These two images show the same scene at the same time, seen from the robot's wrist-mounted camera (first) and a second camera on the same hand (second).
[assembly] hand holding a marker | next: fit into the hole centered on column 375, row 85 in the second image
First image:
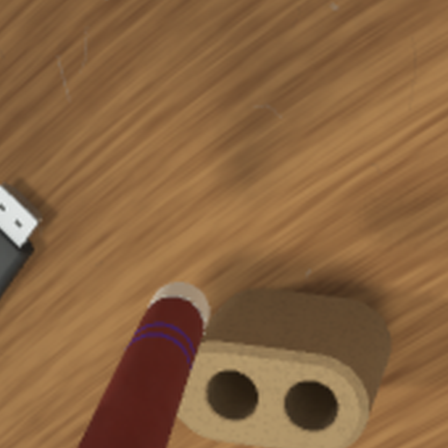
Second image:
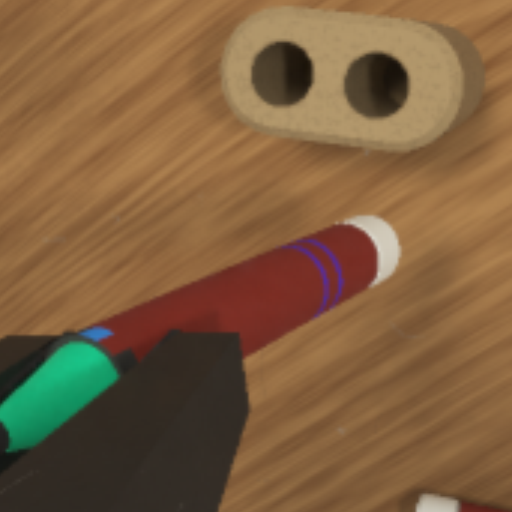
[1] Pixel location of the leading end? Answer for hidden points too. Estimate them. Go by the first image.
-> (180, 309)
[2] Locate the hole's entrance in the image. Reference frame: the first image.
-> (231, 396)
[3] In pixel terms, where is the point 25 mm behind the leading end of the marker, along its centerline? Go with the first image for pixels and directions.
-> (158, 359)
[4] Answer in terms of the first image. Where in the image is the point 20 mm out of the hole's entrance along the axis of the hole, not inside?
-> (203, 439)
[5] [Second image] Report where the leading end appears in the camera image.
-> (369, 248)
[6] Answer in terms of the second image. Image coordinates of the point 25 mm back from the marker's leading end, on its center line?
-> (300, 280)
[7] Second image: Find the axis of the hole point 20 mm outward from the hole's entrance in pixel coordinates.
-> (349, 91)
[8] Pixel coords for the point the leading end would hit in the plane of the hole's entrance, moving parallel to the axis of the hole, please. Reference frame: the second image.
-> (389, 229)
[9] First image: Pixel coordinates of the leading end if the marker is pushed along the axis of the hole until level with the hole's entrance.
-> (208, 280)
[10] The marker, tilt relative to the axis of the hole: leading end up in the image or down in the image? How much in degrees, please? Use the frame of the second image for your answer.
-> 0°
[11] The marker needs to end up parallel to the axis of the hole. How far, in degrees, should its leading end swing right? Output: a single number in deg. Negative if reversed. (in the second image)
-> -11
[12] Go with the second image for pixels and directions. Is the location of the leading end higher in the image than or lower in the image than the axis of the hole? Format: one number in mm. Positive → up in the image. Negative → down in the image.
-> -25.4
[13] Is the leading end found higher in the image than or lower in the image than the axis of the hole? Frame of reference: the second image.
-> Lower
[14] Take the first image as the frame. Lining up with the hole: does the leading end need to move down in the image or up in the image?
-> Down
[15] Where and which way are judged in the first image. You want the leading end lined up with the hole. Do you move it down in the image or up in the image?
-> Down
